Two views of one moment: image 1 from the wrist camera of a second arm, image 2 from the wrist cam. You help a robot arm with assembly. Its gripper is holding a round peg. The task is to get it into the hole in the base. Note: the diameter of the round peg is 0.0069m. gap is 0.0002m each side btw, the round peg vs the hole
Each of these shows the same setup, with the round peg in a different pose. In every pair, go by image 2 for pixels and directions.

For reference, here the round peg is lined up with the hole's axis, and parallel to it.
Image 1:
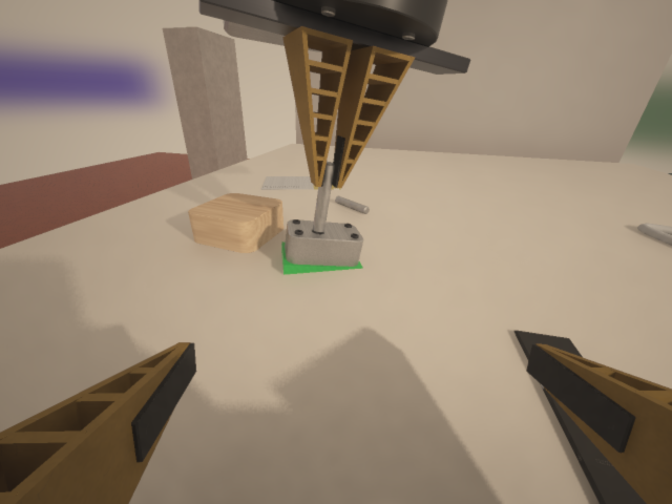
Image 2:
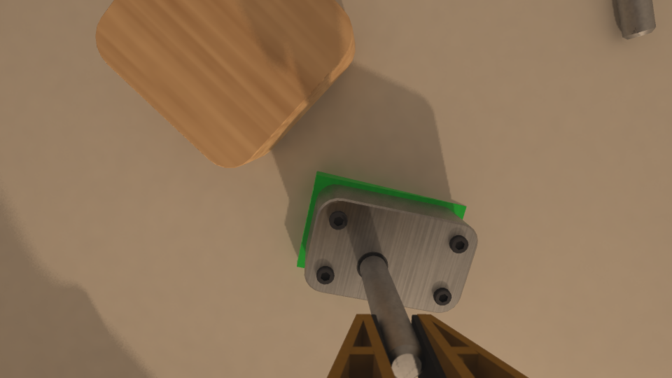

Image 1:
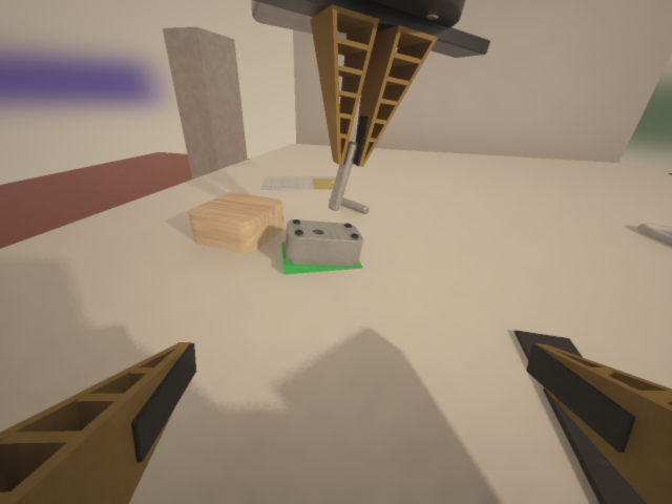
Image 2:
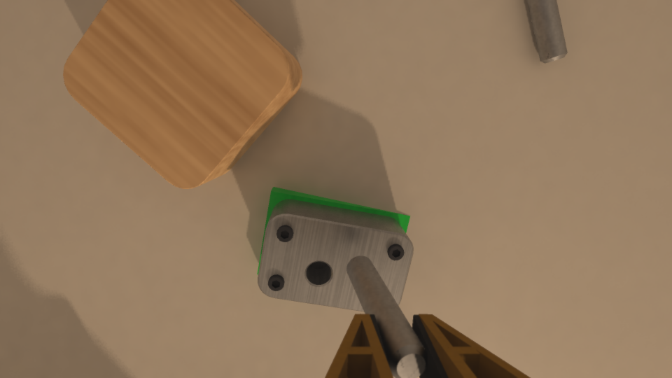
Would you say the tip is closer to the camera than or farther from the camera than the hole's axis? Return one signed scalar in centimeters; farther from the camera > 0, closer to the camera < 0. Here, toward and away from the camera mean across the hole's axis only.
-0.57
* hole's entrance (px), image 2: [318, 273]
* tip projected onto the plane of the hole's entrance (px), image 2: [354, 250]

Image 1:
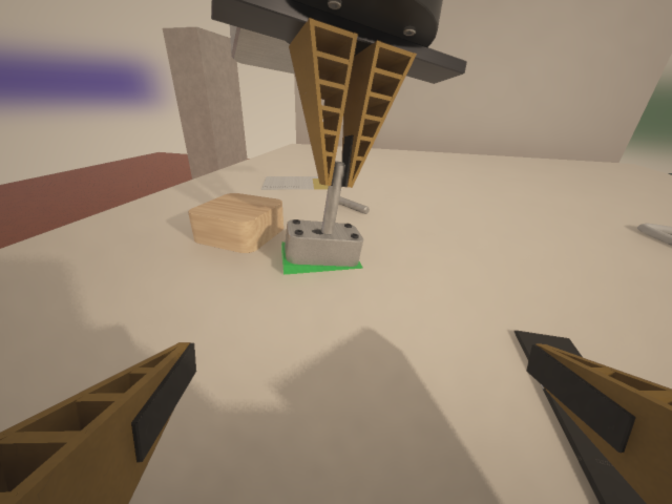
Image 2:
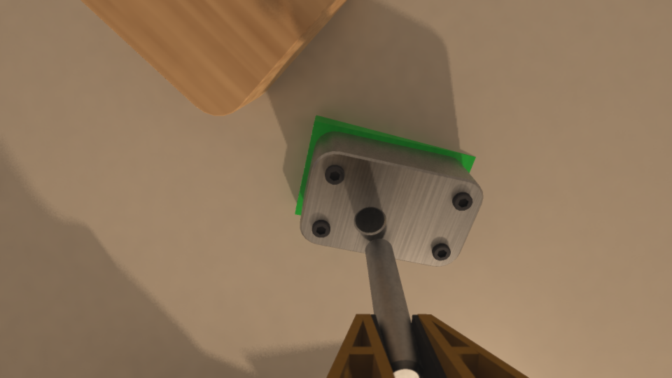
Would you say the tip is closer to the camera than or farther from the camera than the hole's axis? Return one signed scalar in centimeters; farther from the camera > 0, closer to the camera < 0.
0.71
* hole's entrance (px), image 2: [370, 221]
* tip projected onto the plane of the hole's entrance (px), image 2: [377, 244]
